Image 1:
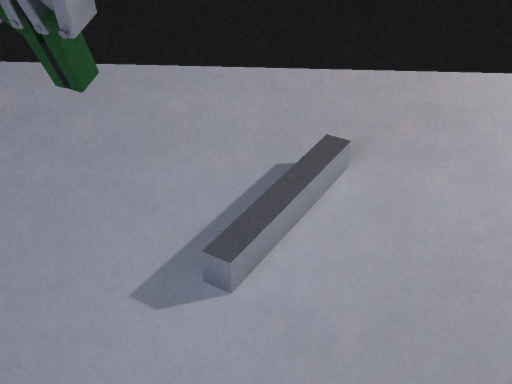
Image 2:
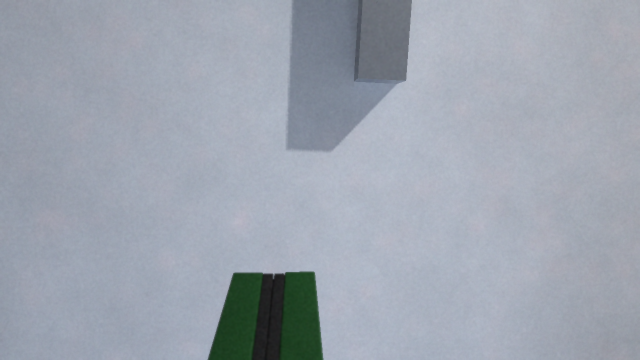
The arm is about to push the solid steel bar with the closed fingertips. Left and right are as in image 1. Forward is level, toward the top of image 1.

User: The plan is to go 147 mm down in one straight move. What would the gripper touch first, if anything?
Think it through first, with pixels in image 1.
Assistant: Path of the gripper's tip: (77, 78) to (111, 285)
Height above the table: 178 mm to 32 mm
Nothing is in the way.
Answer: Nothing
